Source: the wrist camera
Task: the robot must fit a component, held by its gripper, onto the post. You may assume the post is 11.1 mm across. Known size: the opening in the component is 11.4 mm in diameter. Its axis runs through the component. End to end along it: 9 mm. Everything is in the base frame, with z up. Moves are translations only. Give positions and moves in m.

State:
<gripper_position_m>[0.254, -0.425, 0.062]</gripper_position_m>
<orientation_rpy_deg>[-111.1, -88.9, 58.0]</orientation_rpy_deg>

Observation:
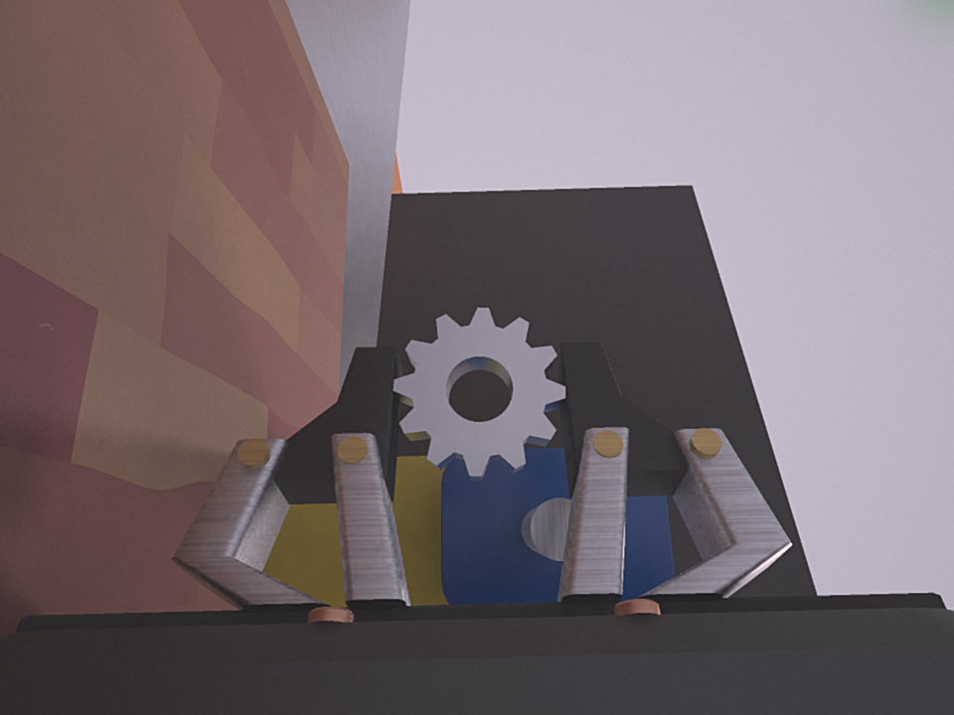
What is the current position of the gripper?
[0.254, -0.425, 0.062]
